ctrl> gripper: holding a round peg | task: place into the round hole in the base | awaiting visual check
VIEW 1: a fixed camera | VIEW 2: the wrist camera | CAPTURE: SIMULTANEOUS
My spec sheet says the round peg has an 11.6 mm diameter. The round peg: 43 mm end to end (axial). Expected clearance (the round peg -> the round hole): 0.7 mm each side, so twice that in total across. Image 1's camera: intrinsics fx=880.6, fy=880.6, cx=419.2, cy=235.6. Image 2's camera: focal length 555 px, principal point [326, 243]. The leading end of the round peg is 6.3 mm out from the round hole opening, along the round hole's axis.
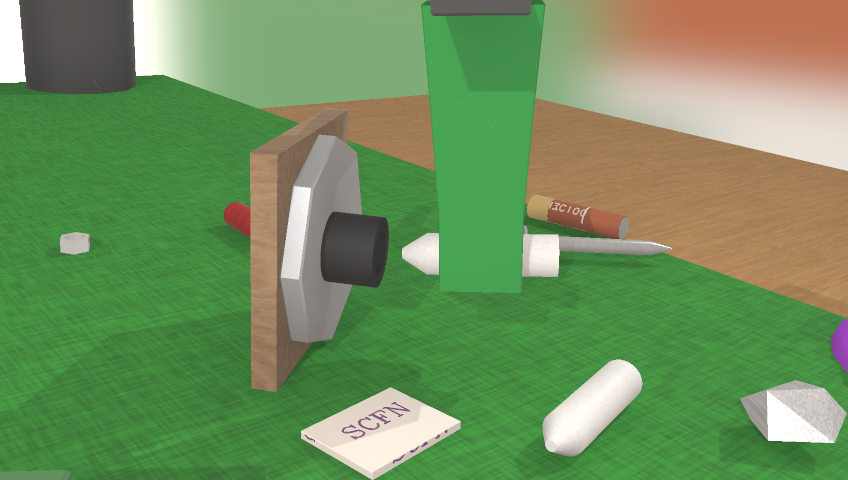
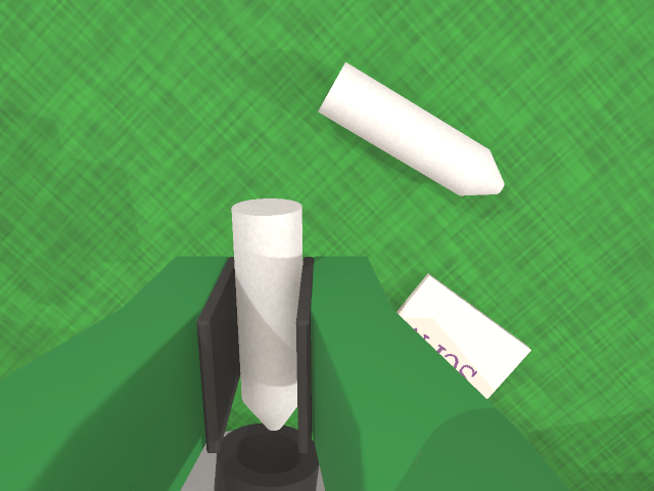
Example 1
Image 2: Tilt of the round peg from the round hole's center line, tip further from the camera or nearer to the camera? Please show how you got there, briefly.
Tip at [274, 425]
30 mm back along its center line: [269, 277]
If it were straight, that would be at [289, 274]
The difference has a component of 3.4 px nearer to the camera
At about 1.78 px/mm, that's 3.4 / 1.78 = 1.9 mm
Its back end leans asin(1.9 / 30) = 4° that way, so its tip points further from the camera
Answer: further

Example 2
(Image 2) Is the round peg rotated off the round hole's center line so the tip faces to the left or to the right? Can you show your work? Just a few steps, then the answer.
Tip at [274, 425]
30 mm back along its center line: [269, 277]
If it were straight, that would be at [289, 274]
The difference has a component of 19.7 px to the left
At about 5.77 px/mm, that's 19.7 / 5.77 = 3.4 mm
Its back end leans asin(3.4 / 30) = 7° that way, so its tip points to the right
Answer: right

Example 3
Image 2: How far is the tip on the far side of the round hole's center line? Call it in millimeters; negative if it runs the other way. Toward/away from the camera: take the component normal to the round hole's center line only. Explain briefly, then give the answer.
Image 2: tip at [274, 425], round hole at [269, 452]
Image 1: tip at [402, 253], round hole at [380, 252]
Let g be the gap along the axis, d the offset away from image 2's camera, and s the offset to the right in image 2
s ≈ 0.5 mm
In image 2 it looks 4.7 mm out along the axis: 0.82 g + 0.57 d = 4.7
In image 1 it looks -0.5 mm across the axis (down is positive): 0.93 d + 0.38 s = -0.5
Solving: g = 6.2 mm, d = -0.7 mm
Answer: -0.7
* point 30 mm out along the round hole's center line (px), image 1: [487, 265]
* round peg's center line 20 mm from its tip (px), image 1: [474, 254]
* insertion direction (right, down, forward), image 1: [-0.98, -0.11, 0.16]
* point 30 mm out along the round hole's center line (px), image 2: [283, 306]
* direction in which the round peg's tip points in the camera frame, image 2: [0.00, 0.95, 0.31]
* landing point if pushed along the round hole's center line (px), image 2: [271, 454]
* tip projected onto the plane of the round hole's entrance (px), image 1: [380, 250]
